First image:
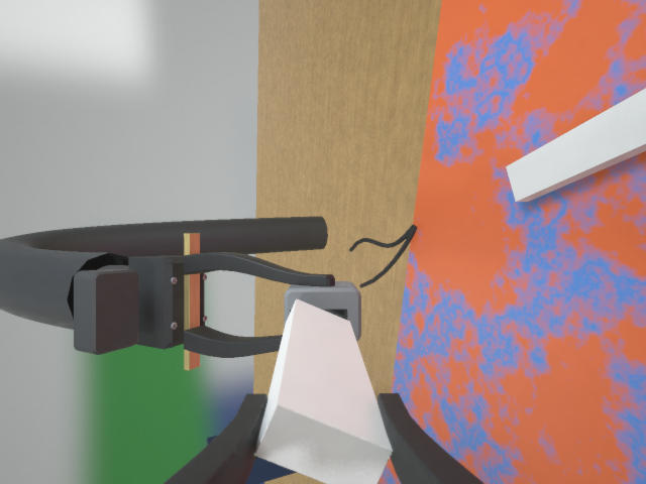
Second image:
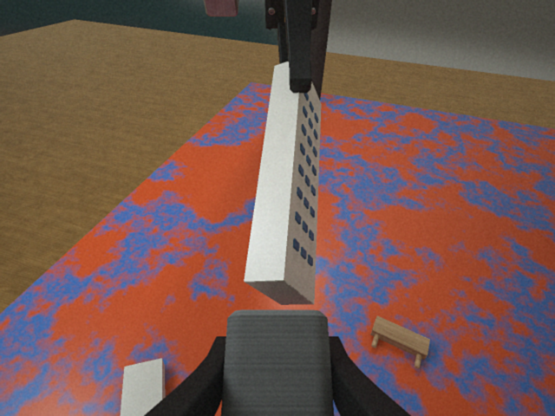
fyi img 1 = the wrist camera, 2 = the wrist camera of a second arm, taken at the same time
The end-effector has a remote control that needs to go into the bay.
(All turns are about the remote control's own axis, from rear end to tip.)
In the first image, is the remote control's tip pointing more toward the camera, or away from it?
away
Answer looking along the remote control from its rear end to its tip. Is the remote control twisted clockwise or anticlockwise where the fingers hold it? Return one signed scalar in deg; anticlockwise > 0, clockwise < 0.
-24
